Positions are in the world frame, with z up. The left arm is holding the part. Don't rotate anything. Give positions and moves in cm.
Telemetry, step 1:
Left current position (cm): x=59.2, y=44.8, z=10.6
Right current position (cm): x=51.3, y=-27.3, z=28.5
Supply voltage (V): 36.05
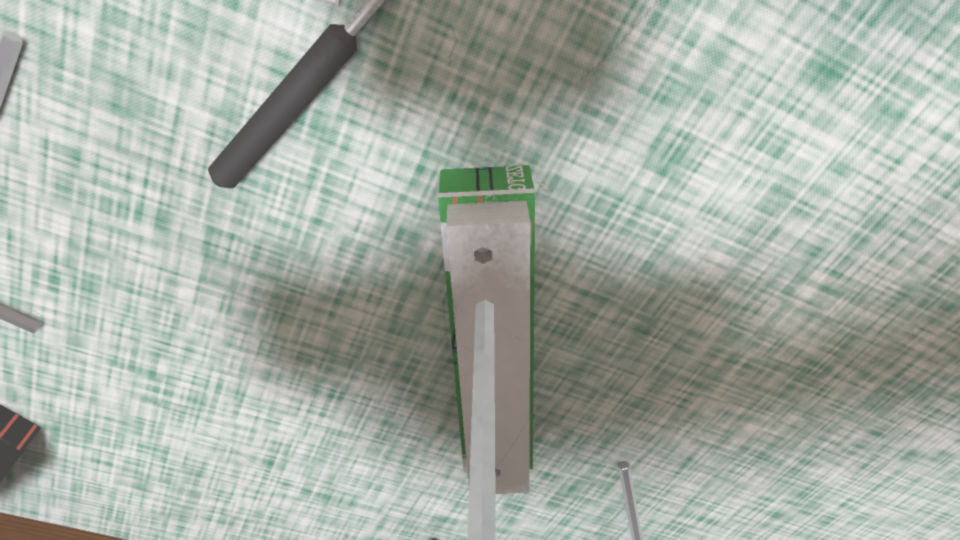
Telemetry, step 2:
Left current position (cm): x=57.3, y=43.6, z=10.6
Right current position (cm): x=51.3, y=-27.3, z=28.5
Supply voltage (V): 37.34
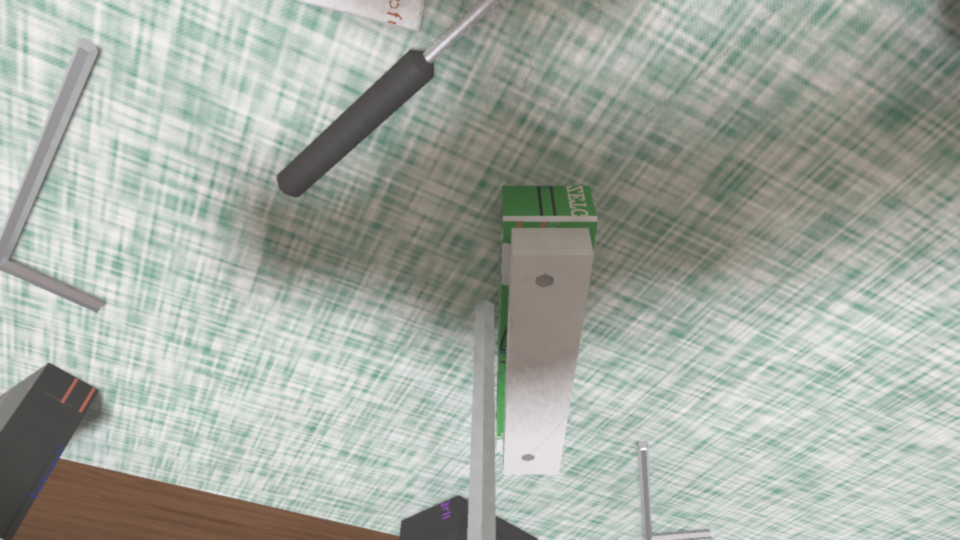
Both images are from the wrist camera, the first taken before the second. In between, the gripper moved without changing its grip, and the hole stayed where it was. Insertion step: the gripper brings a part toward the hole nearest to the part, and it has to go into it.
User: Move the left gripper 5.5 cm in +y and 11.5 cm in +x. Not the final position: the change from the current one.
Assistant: x=11.5, y=5.5, z=0.0
